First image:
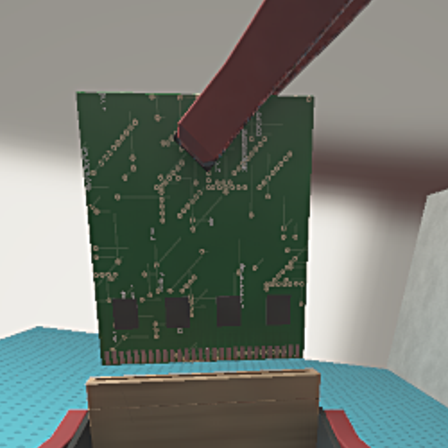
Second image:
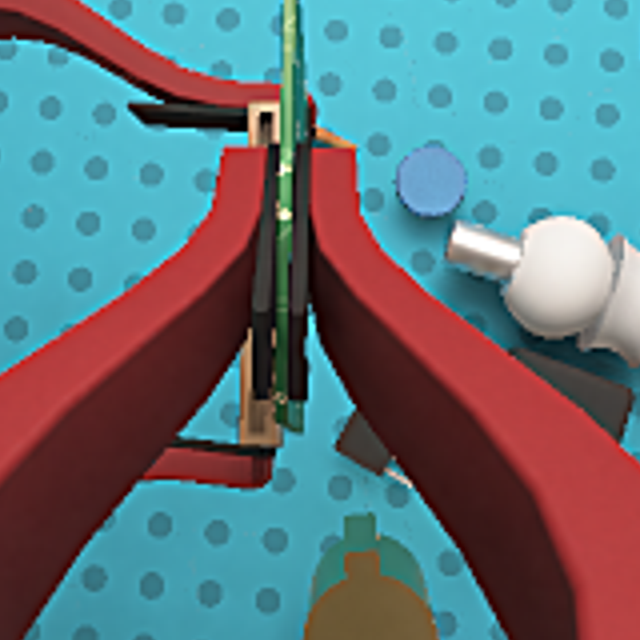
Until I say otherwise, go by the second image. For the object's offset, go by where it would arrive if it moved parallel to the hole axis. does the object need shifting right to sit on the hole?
no
